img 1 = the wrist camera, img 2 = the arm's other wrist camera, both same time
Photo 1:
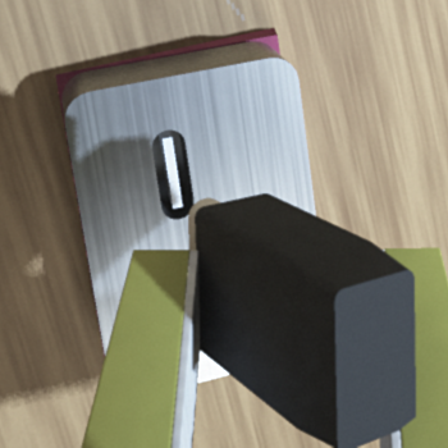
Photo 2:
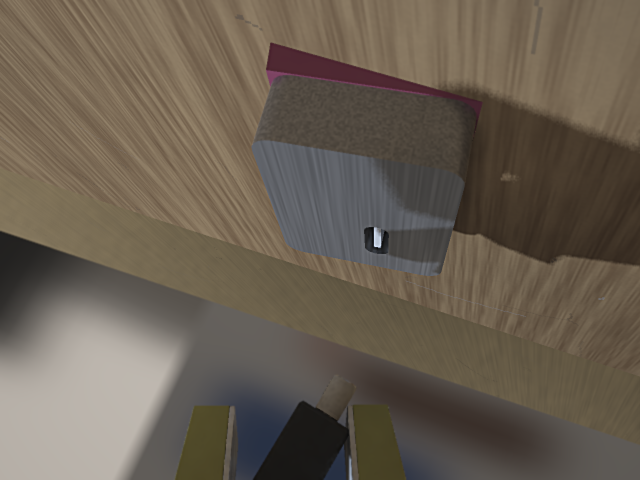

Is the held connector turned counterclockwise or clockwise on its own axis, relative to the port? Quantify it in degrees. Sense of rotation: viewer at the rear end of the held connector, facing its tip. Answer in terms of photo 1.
clockwise, 7°
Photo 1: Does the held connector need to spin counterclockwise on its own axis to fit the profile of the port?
yes
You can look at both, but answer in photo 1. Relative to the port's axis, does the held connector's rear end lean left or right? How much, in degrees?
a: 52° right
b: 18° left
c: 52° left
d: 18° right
d
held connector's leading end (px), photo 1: [205, 252]
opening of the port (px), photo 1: [173, 175]
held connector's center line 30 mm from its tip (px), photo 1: [373, 357]
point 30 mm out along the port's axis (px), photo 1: [212, 269]
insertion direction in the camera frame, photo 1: [-0.28, -0.15, 0.95]
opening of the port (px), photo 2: [376, 241]
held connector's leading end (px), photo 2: [344, 382]
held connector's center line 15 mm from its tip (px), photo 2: [296, 465]
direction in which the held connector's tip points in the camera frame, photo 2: [0.52, -0.81, 0.26]
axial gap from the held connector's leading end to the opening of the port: 25.6 mm
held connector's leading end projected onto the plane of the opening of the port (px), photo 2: [376, 241]
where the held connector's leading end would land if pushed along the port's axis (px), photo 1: [173, 175]
